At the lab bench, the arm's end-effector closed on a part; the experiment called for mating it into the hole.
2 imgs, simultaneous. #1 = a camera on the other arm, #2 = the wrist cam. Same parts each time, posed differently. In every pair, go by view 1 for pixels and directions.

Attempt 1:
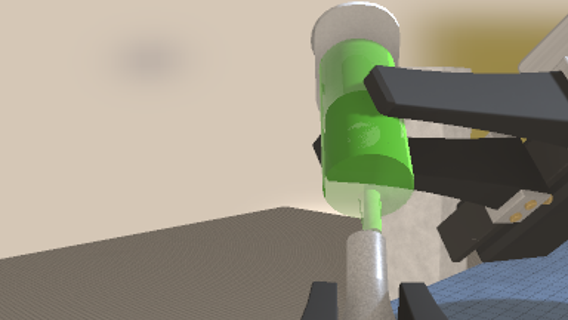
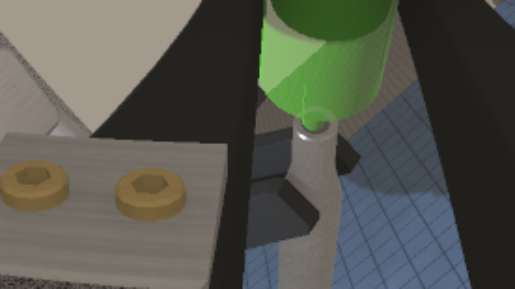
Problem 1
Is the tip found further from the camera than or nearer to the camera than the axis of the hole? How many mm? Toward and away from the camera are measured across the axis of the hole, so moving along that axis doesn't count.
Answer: 0.3 mm further
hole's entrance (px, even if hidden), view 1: [366, 241]
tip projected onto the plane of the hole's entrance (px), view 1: [372, 241]
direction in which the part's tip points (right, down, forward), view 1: [-0.03, 0.73, -0.68]

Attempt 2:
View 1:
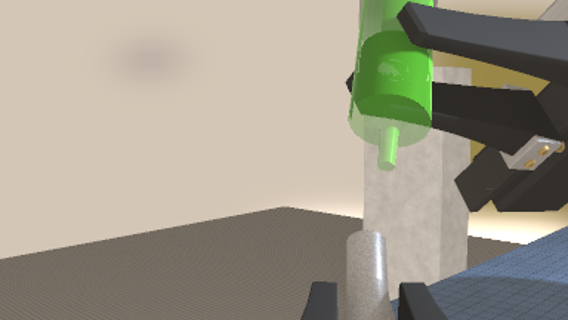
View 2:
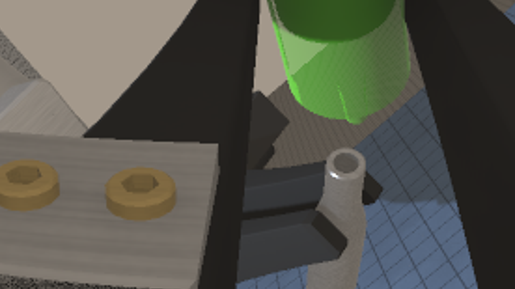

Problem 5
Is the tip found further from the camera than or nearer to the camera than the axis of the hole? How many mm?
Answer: 4.2 mm further
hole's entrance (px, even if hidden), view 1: [366, 241]
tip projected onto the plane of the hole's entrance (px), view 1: [391, 250]
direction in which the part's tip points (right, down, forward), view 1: [-0.16, 0.83, -0.53]

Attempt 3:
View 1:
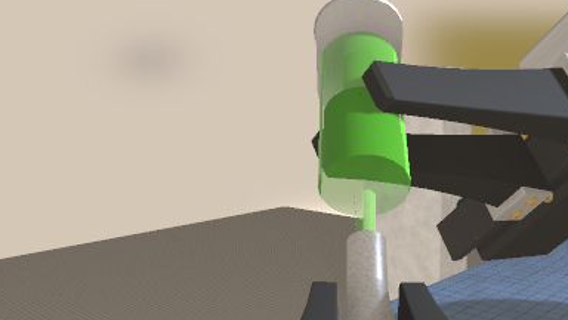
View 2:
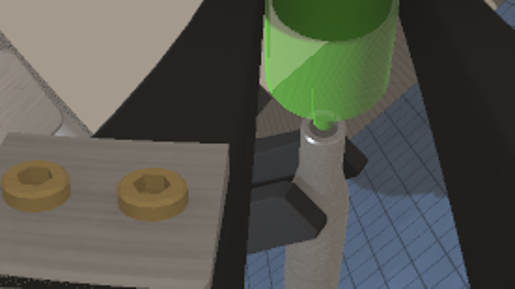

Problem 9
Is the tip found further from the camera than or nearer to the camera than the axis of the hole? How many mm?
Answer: 0.0 mm
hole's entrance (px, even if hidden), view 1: [366, 241]
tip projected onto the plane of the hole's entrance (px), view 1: [366, 241]
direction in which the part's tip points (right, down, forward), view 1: [-0.06, 0.76, -0.64]

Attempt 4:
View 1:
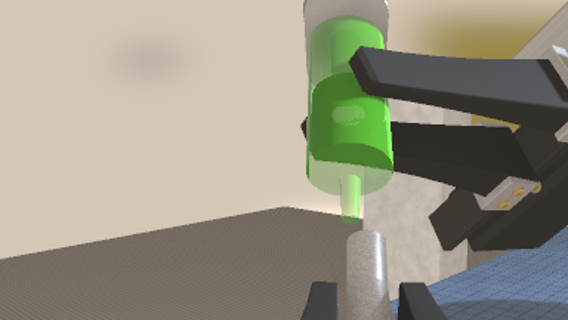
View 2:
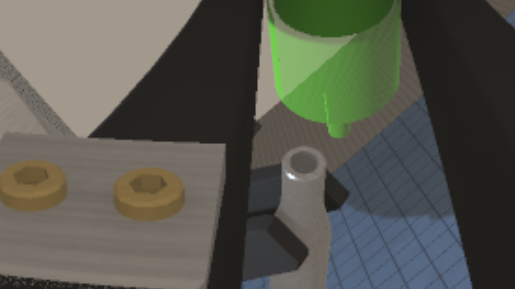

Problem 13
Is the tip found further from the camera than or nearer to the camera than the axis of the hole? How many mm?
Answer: 5.3 mm further
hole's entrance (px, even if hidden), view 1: [366, 241]
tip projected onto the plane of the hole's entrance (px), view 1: [351, 255]
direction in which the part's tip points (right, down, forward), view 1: [-0.05, 0.82, -0.57]
